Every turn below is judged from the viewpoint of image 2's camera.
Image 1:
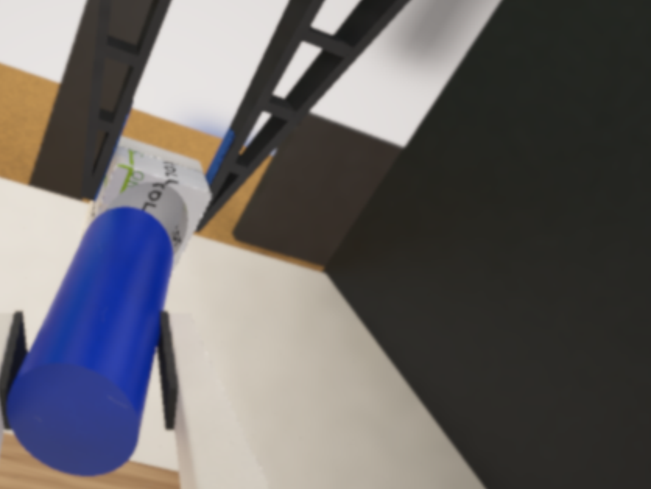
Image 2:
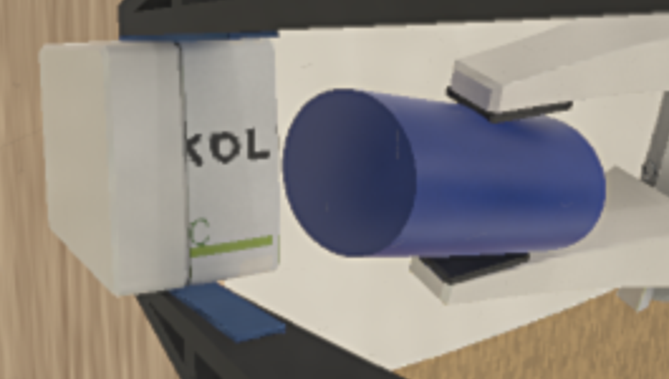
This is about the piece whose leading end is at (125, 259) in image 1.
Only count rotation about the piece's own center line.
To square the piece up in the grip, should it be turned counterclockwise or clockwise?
clockwise
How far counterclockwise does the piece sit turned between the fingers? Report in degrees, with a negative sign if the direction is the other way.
9
